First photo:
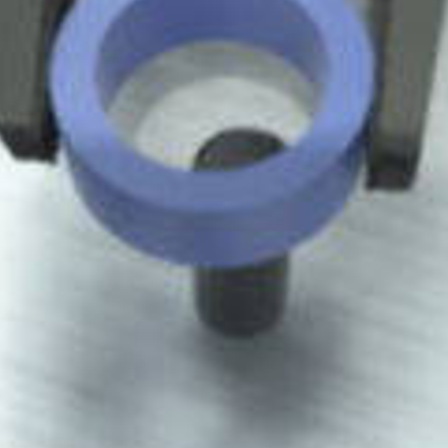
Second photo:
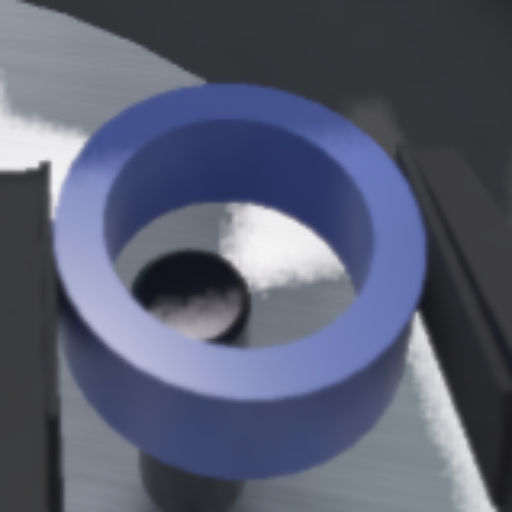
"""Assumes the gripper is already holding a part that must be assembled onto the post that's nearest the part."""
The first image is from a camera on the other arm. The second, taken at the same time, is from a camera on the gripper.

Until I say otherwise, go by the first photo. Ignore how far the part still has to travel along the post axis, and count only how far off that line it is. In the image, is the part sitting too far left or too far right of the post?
Left

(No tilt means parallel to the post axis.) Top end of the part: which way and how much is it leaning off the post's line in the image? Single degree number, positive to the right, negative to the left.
-2.2°

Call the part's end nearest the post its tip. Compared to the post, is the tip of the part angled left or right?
Right.

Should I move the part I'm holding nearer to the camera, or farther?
I should move it nearer.
